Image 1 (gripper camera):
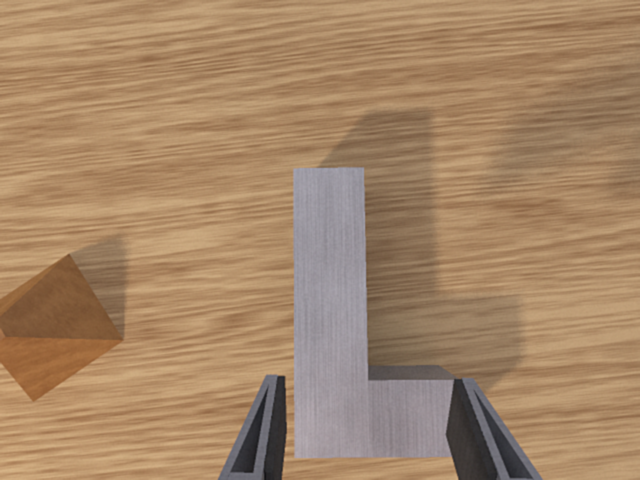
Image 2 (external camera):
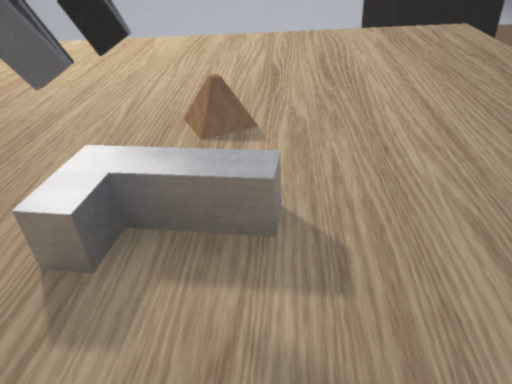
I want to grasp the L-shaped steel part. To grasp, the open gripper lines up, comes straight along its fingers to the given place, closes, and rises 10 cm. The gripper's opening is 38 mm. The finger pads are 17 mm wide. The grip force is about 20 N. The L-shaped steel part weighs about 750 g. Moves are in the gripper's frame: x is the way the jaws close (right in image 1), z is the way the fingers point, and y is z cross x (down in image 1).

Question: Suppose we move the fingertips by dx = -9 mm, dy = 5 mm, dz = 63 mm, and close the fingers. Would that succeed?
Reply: Yes

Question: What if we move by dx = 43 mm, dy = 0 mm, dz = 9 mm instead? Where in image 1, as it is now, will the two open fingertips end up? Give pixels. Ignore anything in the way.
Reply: (462, 381) and (615, 383)

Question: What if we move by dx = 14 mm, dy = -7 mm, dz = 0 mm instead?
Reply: (346, 380) and (514, 383)

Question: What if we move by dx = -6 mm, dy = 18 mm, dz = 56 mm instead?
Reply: (285, 330) and (391, 331)
